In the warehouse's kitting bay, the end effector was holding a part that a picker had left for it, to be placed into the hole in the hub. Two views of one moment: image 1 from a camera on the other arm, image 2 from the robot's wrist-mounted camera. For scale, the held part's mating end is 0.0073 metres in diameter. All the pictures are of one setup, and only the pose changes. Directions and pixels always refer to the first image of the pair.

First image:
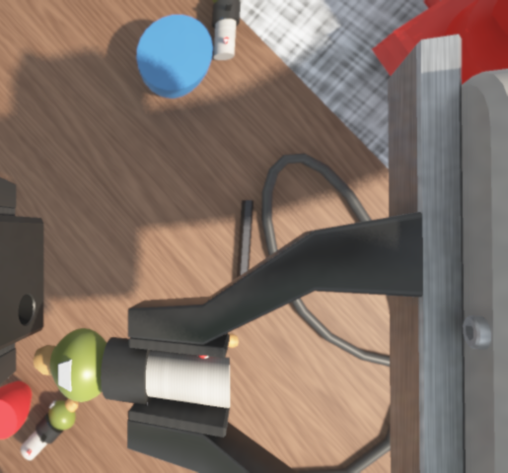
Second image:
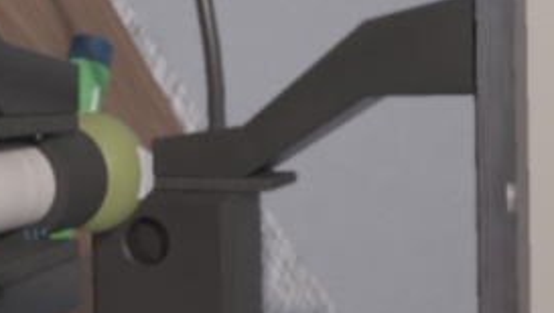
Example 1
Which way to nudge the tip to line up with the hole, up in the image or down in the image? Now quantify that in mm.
Up, 12 mm
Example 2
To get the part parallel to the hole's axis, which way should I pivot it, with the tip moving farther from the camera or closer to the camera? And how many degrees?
Farther, 1.9°
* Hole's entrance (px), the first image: (27, 309)

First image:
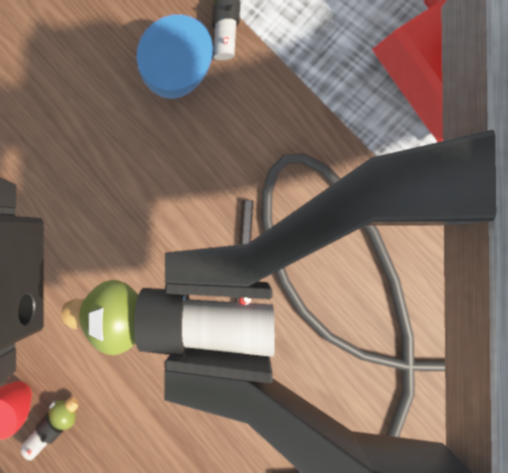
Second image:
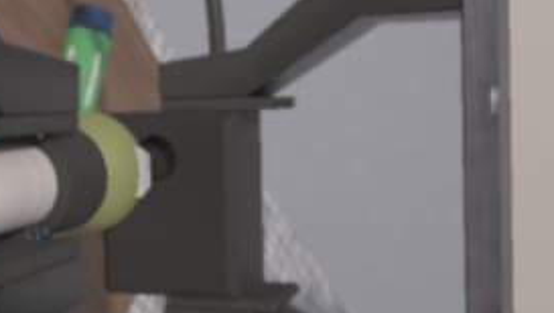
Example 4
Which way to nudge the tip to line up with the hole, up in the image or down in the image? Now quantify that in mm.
0 mm
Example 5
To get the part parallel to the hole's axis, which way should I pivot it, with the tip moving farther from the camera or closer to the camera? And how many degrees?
0.0°
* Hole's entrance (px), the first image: (27, 309)

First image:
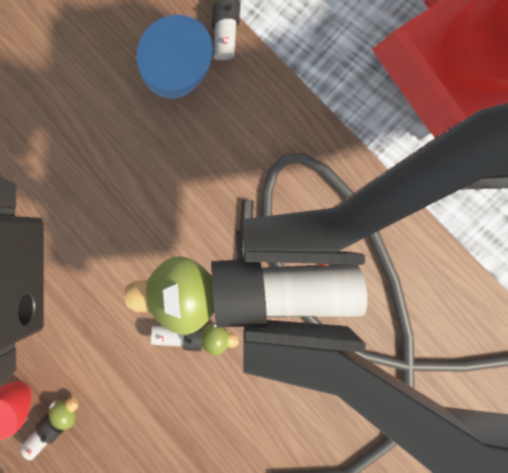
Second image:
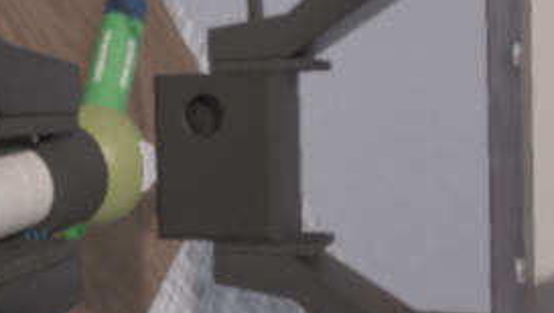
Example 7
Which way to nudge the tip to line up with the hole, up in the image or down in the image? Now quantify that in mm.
Down, 5 mm
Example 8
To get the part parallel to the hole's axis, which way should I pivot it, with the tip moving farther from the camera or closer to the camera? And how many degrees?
Farther, 2.6°
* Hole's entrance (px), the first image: (27, 309)
